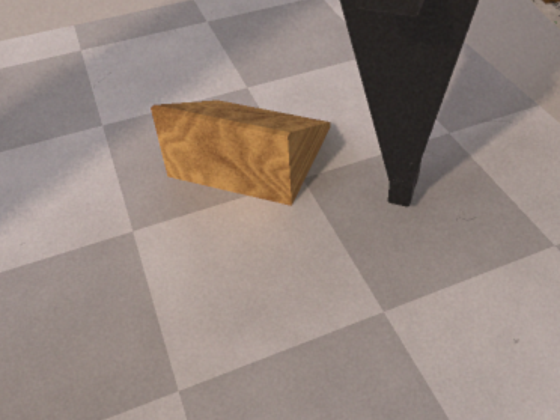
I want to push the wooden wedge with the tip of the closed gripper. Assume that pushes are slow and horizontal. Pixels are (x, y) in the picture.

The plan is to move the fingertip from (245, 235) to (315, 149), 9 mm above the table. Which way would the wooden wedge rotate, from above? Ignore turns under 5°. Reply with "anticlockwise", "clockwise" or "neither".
anticlockwise
